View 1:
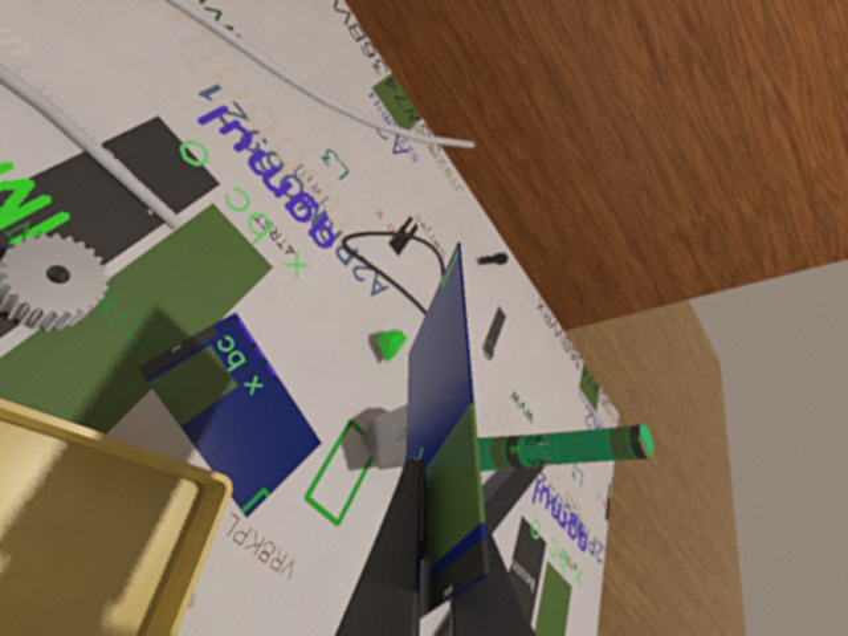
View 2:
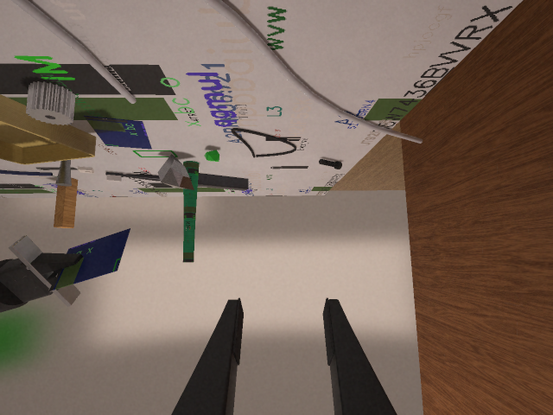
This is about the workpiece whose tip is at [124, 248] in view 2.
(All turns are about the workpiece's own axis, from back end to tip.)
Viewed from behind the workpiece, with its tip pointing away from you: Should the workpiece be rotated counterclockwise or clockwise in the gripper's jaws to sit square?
Counterclockwise

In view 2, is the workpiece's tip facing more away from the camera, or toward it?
Toward
